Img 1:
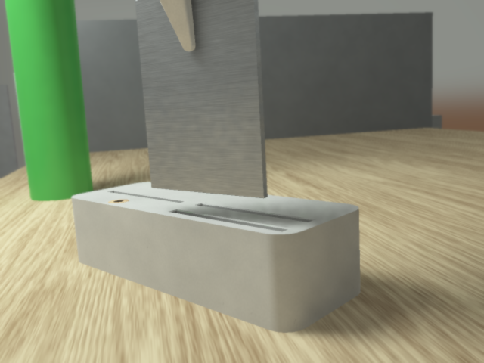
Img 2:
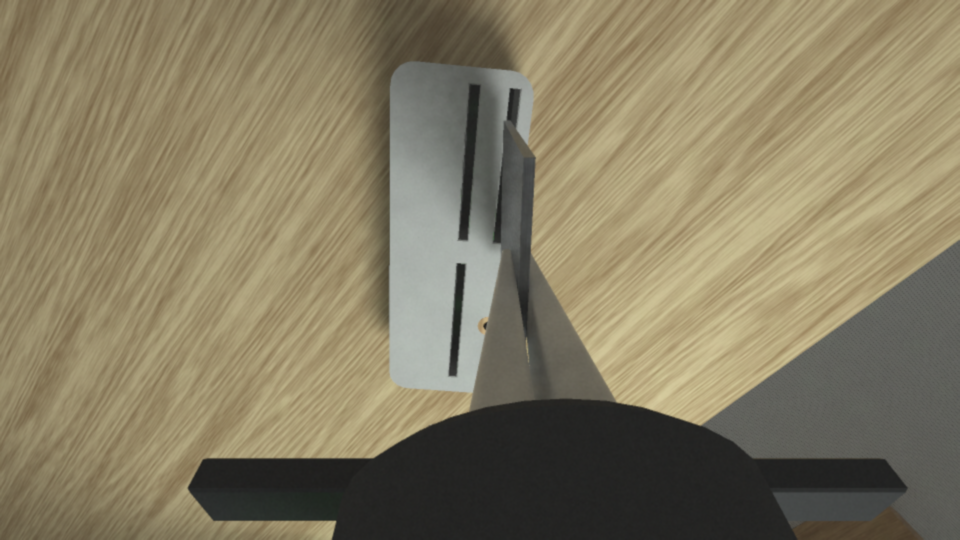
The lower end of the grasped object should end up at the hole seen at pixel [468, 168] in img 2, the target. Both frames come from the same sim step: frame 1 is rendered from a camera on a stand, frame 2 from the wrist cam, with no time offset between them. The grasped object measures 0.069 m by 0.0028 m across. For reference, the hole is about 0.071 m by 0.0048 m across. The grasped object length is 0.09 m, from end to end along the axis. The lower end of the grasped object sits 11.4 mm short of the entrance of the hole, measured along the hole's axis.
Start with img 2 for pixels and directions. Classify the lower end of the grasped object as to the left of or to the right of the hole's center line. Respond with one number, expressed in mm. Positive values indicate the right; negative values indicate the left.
16.4

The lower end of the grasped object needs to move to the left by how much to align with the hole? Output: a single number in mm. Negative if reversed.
16.4

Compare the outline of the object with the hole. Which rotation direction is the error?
Counterclockwise

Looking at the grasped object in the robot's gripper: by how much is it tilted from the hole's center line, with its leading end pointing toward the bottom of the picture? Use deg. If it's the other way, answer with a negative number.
0

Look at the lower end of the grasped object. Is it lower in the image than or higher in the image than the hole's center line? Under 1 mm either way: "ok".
Lower

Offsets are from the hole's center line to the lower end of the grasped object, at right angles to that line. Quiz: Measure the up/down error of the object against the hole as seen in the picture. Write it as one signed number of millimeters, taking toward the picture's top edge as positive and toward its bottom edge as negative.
-12.6 mm

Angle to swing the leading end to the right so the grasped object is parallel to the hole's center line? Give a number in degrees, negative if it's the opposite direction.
0
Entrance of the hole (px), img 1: [249, 211]
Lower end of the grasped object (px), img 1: [204, 192]
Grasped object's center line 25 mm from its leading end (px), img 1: [200, 137]
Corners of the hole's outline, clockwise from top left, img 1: [195, 204], [202, 203], [314, 219], [307, 221]
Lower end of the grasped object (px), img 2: [504, 201]
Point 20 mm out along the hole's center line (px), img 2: [467, 177]
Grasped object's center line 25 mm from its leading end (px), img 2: [508, 218]
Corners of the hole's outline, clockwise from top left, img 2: [469, 84], [480, 85], [467, 240], [458, 239]
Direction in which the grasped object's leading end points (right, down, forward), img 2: [0.00, -0.41, 0.91]
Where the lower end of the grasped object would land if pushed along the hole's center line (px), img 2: [503, 195]
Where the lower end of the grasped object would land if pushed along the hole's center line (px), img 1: [206, 216]
